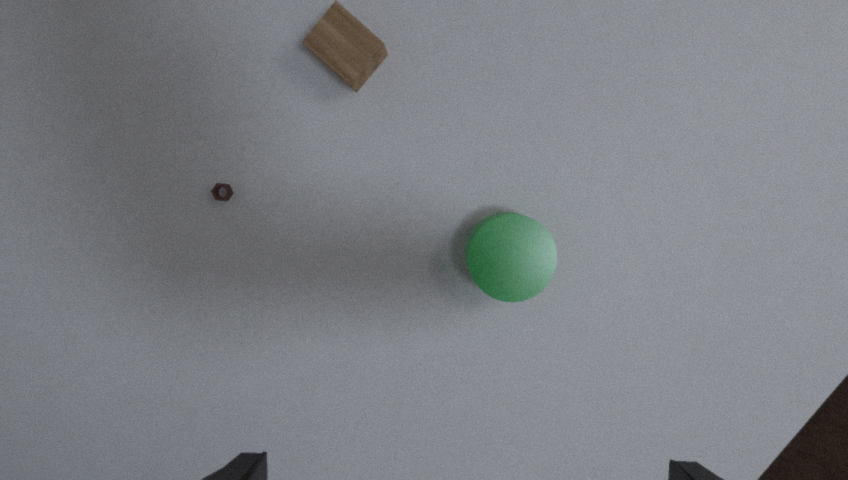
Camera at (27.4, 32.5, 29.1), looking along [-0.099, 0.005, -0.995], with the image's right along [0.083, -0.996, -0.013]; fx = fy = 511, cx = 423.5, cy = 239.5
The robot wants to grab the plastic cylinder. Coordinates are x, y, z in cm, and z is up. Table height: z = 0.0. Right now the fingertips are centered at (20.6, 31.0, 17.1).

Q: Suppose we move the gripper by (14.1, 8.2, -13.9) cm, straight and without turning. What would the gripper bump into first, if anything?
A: Nothing
